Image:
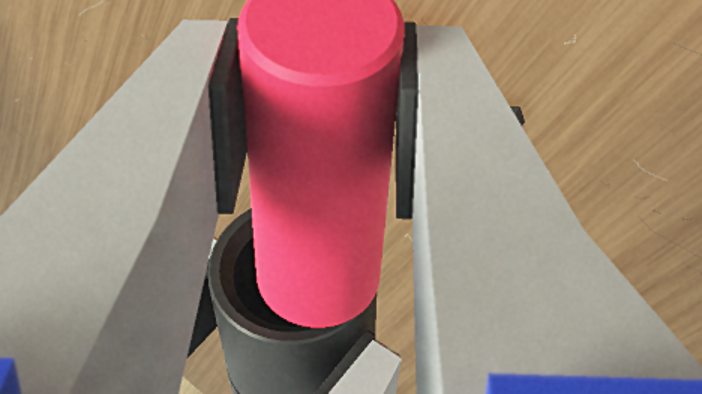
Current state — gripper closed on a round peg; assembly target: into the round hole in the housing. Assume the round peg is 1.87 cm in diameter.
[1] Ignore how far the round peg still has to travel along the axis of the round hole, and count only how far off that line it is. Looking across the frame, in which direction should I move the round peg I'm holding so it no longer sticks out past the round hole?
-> To the left.

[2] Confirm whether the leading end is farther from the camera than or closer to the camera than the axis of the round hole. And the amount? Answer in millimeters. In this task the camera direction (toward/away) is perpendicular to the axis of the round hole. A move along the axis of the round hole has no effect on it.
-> 3.9 mm closer

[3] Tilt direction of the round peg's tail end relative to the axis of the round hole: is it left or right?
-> Right

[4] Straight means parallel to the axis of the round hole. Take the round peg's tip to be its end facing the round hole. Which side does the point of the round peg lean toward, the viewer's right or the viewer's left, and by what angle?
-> The viewer's left, 2°

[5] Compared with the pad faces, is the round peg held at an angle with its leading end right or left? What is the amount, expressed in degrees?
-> 2° left

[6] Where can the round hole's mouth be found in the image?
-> [292, 265]

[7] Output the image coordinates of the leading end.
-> [318, 275]

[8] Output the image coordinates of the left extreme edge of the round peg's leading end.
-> [262, 278]

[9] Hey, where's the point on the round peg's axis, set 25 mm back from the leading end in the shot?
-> [319, 175]

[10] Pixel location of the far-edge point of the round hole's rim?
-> [289, 215]

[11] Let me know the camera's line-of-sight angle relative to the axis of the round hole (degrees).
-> 31

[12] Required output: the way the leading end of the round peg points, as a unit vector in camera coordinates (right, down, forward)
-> [-0.03, 0.65, 0.76]

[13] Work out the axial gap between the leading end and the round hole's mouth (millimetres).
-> 3.1

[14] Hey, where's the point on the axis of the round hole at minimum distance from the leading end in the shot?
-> [291, 255]

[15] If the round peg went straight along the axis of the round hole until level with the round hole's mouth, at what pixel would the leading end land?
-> [319, 285]

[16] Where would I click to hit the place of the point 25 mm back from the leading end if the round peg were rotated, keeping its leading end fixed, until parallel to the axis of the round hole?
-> [313, 178]

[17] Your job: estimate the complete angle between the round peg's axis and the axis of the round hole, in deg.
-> 2
